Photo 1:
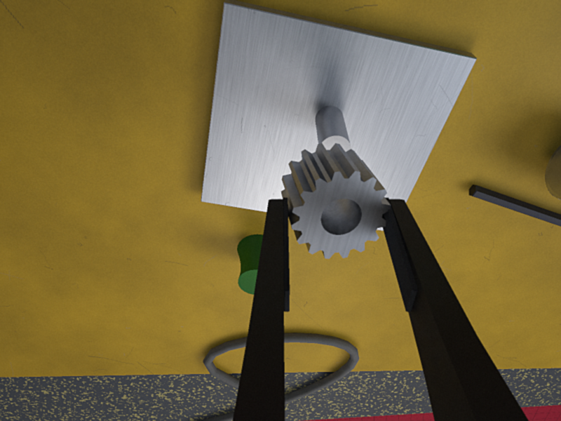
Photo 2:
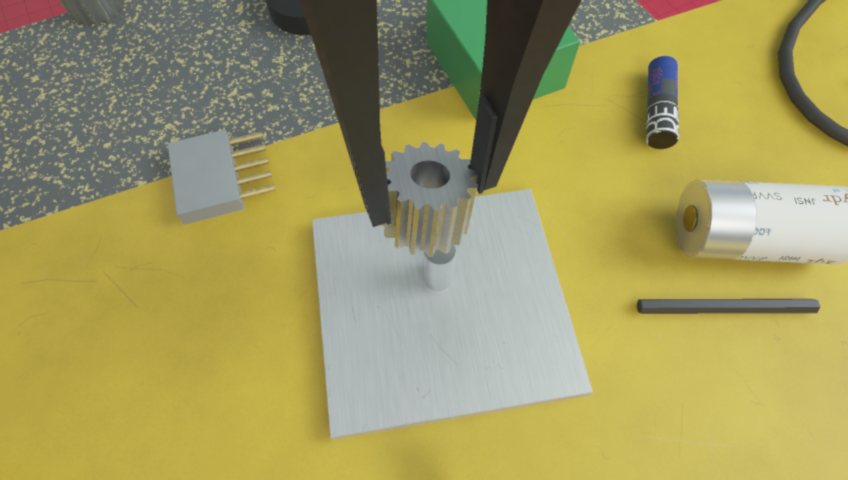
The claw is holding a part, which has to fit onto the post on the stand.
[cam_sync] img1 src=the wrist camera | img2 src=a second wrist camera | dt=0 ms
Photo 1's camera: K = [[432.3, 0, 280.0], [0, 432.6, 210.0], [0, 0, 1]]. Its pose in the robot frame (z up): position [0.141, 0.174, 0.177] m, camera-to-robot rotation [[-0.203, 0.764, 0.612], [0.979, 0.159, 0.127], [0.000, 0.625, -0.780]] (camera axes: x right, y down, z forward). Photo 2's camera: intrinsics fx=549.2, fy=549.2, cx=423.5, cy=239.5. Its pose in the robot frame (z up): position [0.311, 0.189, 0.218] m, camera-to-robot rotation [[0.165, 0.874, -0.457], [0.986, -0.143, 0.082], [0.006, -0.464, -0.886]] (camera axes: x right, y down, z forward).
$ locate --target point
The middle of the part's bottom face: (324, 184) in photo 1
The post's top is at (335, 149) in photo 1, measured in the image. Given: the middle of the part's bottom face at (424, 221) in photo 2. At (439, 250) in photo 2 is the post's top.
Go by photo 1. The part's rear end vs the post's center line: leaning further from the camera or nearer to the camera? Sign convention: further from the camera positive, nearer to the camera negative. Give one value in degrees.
-7

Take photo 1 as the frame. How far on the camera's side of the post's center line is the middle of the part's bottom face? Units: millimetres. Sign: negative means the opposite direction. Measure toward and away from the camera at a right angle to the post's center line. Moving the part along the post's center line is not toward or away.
2

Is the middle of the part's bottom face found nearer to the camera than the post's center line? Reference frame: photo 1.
yes

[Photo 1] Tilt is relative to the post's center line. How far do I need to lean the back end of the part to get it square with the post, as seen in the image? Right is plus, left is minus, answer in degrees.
-10°

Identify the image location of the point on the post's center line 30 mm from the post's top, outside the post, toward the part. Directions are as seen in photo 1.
(344, 196)

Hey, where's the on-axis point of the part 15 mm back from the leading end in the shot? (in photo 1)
(335, 205)

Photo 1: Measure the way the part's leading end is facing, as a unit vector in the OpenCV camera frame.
[-0.14, -0.49, 0.86]

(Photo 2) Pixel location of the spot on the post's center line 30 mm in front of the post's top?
(442, 209)

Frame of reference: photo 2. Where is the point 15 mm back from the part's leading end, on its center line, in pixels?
(428, 190)

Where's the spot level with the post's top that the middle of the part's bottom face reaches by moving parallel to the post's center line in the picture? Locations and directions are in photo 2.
(424, 253)

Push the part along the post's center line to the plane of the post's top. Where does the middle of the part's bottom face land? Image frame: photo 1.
(319, 147)
